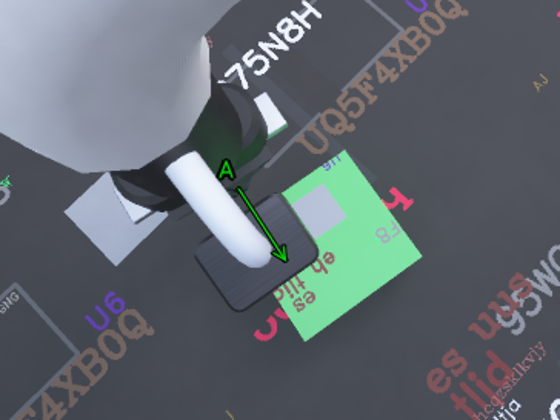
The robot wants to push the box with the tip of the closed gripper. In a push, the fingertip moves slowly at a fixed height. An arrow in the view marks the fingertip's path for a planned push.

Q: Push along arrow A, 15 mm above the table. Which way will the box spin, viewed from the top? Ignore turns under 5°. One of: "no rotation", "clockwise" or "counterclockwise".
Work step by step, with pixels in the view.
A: The push goes from (238, 188) to (285, 259).
In the view, it goes mostly down.
The center of mass is at (327, 245).
The push's line passes left of the center of mass.
Pushing down, left of the center of mass, turns it counterclockwise.
Answer: counterclockwise
